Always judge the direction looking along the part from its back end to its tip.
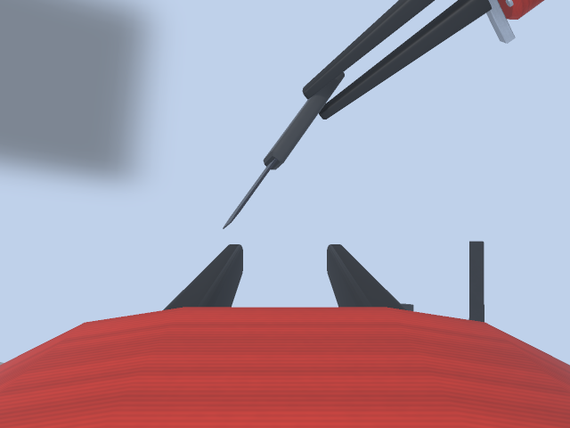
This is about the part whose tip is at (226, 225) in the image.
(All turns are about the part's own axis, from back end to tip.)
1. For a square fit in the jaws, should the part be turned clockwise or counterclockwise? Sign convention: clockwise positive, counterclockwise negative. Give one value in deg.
-17
